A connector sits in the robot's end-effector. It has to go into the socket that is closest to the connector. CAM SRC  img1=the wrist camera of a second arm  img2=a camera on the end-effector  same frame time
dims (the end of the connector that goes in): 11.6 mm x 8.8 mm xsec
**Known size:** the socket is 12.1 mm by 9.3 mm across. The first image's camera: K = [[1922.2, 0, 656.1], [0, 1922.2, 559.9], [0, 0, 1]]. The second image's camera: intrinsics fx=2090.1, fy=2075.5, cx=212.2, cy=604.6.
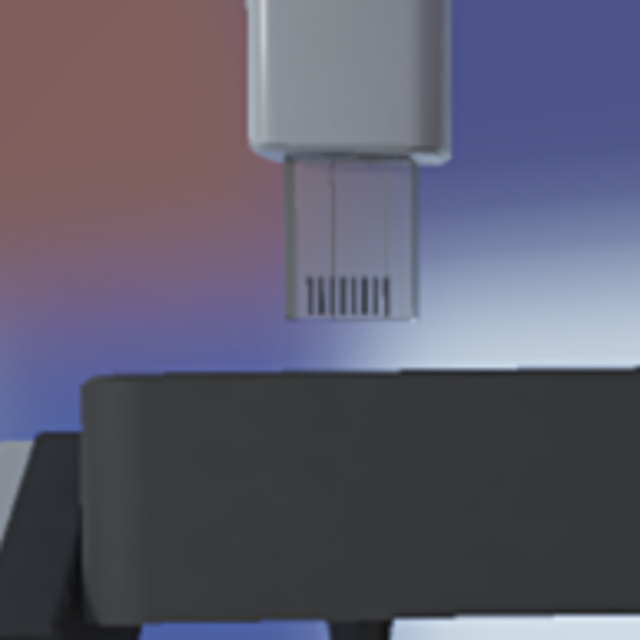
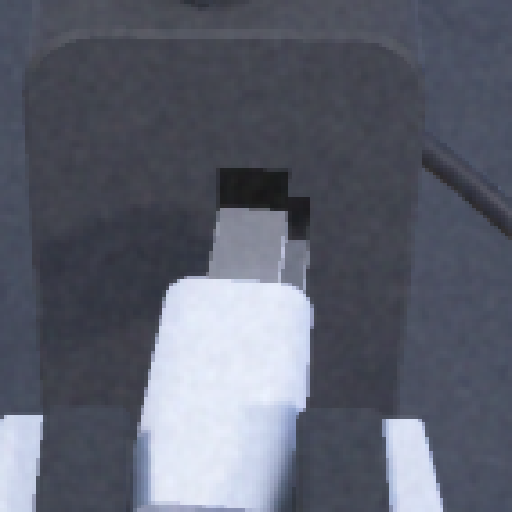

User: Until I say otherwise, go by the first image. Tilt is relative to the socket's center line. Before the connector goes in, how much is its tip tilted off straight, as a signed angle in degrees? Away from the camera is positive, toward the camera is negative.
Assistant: +6°

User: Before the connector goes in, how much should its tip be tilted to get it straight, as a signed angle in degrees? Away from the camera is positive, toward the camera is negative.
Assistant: -6°

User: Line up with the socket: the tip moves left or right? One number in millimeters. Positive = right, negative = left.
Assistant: 0.1

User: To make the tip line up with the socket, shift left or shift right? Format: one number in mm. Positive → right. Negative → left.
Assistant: 0.1

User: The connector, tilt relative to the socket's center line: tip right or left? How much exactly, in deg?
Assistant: 1° left

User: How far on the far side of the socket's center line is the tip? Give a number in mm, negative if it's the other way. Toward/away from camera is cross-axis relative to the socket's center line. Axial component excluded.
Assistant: 0.0

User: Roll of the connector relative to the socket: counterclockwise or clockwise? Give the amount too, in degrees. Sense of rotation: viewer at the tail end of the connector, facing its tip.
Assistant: 0°

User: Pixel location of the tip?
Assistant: (353, 321)

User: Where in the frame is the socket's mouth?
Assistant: (356, 389)

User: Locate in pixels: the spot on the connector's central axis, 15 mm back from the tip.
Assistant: (352, 158)

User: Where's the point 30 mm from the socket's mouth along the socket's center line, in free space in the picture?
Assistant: (350, 68)

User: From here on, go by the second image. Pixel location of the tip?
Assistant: (252, 255)

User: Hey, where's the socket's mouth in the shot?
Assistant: (252, 219)

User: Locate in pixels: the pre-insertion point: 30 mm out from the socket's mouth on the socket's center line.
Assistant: (254, 406)

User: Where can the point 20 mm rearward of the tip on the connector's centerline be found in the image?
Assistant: (232, 384)

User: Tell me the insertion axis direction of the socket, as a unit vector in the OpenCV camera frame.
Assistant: [0.01, -0.71, 0.71]

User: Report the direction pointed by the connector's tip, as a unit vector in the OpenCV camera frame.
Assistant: [0.11, -0.72, 0.69]

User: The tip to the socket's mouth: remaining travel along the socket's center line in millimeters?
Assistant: 6.4 mm

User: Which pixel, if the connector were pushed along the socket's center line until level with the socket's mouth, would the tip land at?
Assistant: (252, 218)

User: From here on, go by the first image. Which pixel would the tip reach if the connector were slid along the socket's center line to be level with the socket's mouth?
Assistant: (354, 389)

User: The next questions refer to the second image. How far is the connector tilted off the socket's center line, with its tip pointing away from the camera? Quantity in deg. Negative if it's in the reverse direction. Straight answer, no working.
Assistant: -1

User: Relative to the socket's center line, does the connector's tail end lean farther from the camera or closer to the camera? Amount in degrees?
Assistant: 1° farther
